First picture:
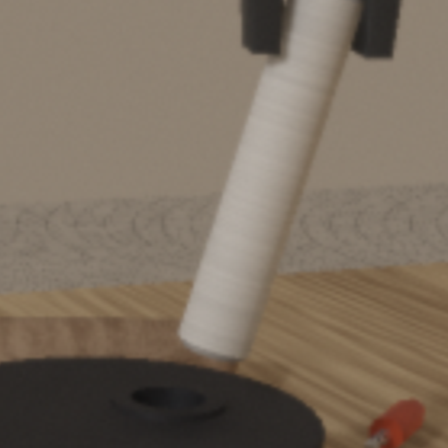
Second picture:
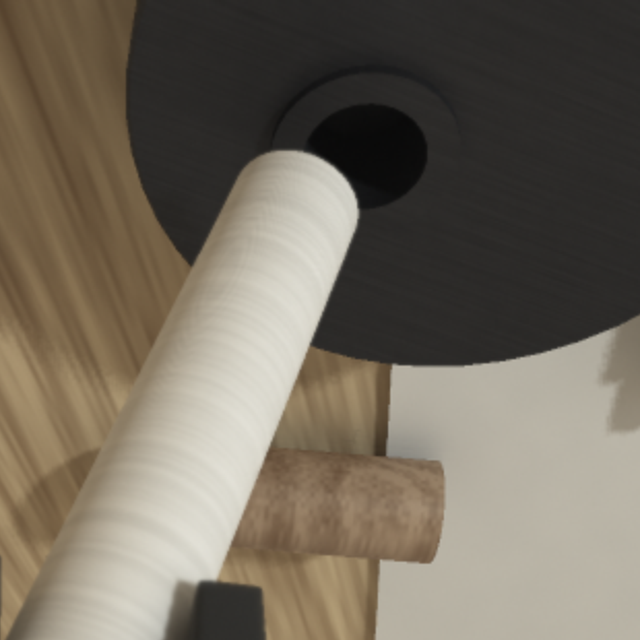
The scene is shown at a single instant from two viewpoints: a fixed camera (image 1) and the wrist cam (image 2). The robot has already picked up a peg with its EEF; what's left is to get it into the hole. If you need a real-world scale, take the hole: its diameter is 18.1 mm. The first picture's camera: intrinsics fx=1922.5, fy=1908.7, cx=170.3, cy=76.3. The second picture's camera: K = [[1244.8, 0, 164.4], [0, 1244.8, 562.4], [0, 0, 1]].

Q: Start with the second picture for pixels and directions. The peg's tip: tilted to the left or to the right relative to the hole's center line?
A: right
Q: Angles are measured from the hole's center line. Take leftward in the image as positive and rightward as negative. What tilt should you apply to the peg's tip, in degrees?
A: 15°
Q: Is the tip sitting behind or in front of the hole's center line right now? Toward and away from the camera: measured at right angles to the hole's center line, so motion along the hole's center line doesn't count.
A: in front
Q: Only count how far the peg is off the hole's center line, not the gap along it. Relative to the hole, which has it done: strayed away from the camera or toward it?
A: toward
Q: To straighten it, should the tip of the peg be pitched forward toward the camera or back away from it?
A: The tip should be pitched forward toward the camera.
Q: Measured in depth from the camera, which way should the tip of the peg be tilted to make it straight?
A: Toward the camera
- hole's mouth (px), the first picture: (168, 397)
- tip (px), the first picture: (211, 351)
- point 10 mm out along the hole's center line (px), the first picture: (170, 357)
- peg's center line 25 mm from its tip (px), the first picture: (243, 253)
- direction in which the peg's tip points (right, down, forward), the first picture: [-0.30, 0.95, 0.07]
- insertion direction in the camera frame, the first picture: [-0.05, 0.99, 0.13]
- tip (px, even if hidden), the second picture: (298, 198)
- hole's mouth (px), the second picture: (364, 158)
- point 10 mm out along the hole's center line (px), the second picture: (366, 201)
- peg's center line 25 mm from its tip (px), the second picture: (247, 313)
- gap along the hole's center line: 12 mm
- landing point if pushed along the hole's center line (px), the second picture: (299, 148)
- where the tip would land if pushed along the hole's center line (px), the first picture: (208, 398)
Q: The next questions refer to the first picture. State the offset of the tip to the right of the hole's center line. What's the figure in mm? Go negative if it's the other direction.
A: 10
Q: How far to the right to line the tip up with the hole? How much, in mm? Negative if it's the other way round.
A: -10
